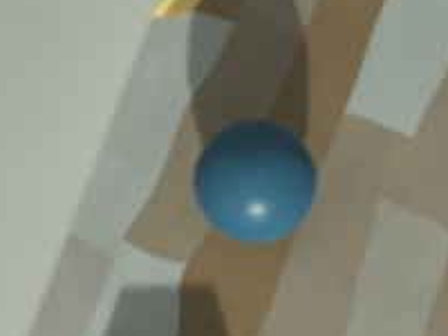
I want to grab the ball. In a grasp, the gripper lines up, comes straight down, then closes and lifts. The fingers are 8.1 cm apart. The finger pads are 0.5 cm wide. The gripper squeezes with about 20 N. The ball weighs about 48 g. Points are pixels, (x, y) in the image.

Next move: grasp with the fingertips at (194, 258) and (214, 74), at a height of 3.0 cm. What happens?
A finger catches its edge, and pushes it aside.
